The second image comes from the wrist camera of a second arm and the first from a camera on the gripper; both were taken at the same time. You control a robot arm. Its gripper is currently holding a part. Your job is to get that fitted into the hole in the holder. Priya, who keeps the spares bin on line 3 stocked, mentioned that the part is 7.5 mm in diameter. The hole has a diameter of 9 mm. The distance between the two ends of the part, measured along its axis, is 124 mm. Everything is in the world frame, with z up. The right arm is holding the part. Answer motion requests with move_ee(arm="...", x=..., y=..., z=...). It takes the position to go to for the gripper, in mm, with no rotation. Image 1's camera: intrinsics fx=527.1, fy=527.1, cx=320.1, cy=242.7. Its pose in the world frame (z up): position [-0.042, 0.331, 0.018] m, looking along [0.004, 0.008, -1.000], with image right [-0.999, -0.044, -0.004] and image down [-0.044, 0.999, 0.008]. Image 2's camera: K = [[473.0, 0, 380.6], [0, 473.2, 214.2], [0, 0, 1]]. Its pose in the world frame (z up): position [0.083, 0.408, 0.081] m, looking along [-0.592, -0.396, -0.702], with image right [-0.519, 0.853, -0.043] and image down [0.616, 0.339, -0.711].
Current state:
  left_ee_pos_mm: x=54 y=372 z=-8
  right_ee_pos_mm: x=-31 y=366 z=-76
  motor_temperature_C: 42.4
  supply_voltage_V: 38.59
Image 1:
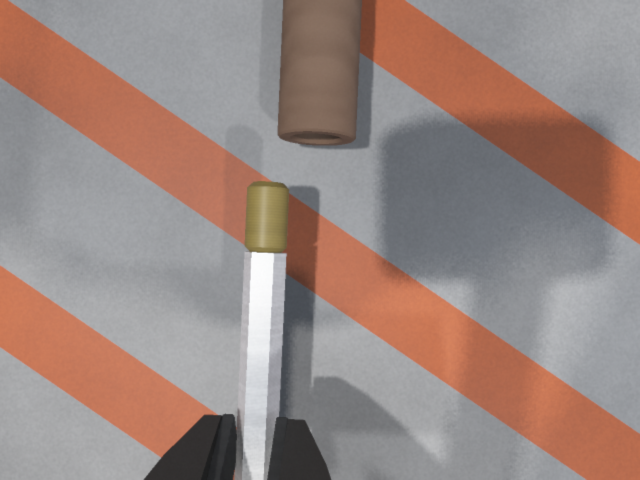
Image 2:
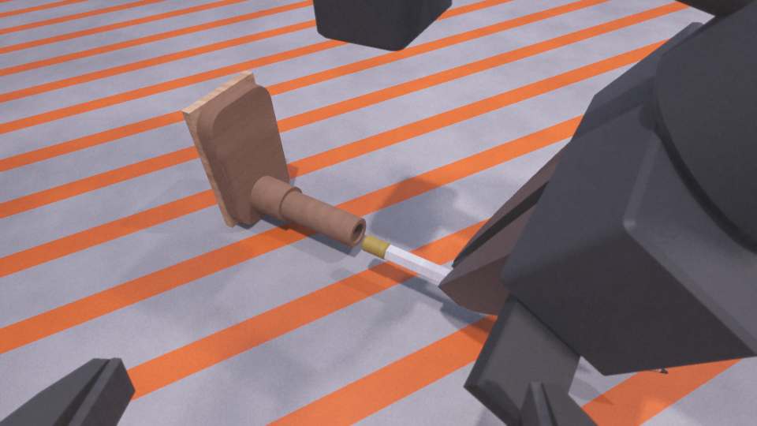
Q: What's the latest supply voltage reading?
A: 38.59 V
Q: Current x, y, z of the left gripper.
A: x=54 y=372 z=-8
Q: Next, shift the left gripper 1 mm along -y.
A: move_ee(arm="left", x=54, y=371, z=-8)
